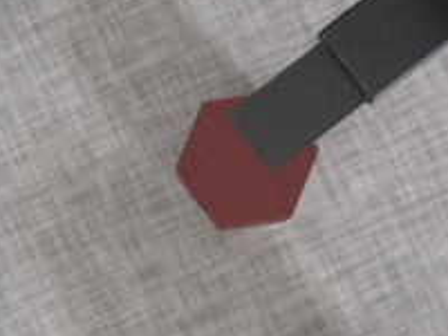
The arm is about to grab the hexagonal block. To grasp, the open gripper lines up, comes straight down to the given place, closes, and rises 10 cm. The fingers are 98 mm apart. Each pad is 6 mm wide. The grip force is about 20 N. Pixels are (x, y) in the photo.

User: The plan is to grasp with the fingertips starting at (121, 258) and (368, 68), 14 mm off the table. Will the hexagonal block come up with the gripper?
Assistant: Yes
